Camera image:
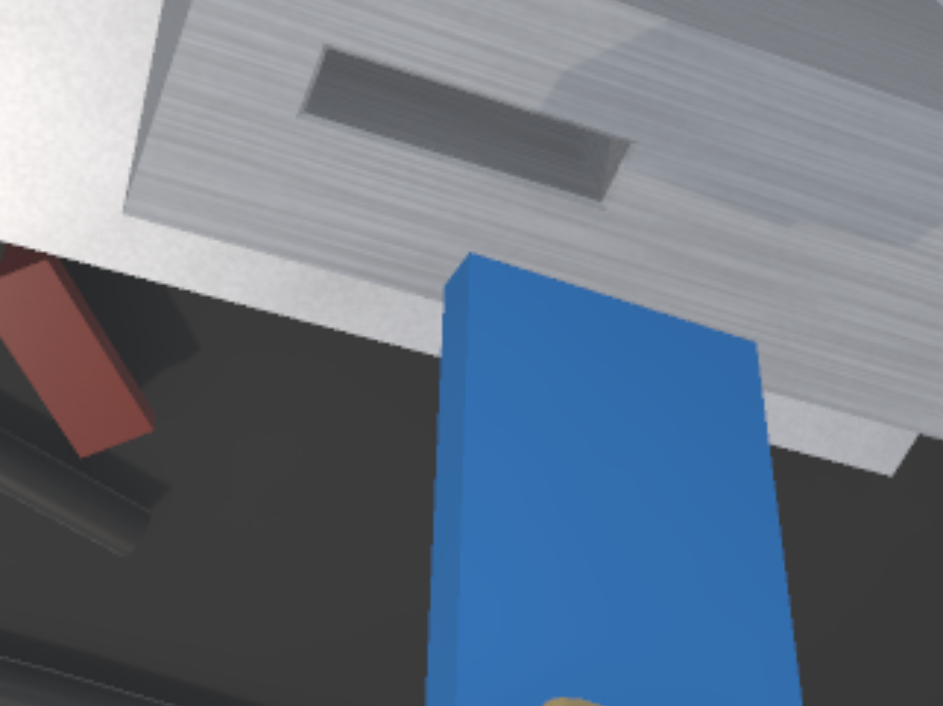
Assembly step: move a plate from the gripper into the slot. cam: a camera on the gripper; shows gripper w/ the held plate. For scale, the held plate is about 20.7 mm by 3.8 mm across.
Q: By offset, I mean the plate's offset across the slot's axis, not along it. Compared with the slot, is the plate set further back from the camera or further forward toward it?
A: Further back
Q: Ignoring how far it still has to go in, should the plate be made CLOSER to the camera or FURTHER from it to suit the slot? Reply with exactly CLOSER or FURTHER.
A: CLOSER
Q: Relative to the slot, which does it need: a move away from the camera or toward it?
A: toward
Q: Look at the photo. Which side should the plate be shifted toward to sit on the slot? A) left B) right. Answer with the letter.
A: A
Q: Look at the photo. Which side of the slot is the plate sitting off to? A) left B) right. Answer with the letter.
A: B
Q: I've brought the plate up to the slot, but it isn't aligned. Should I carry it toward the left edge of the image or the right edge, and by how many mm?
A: The left edge, 4.9 mm
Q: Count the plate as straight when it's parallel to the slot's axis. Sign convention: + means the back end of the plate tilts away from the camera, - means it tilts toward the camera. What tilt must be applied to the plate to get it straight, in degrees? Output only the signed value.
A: -17
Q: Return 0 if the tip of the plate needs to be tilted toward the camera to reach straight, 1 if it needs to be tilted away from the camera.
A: 1
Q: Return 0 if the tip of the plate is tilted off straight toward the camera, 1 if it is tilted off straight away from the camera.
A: 0
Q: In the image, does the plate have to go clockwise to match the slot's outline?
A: No.
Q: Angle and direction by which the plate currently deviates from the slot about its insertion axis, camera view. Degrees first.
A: 3° clockwise
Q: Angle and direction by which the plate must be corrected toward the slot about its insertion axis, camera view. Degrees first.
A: 3° counterclockwise
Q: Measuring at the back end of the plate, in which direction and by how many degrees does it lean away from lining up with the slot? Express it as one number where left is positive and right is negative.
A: +12°
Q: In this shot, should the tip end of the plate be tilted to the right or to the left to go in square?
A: It should be tilted to the left.
